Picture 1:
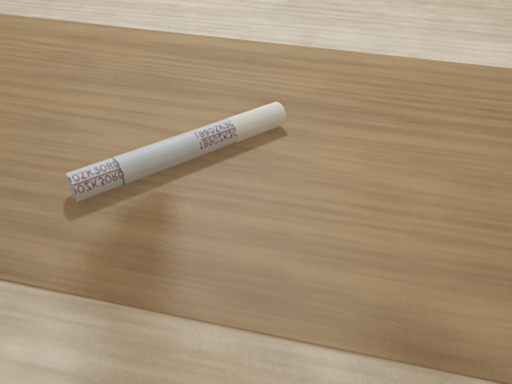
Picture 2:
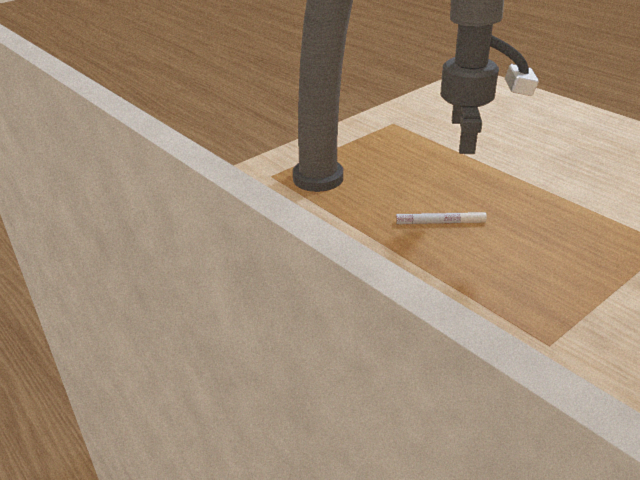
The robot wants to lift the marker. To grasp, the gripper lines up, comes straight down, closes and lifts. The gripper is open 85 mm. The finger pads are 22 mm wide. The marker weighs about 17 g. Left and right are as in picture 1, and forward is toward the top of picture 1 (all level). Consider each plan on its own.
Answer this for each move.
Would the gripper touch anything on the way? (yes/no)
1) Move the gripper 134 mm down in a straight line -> no
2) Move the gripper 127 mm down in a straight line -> no
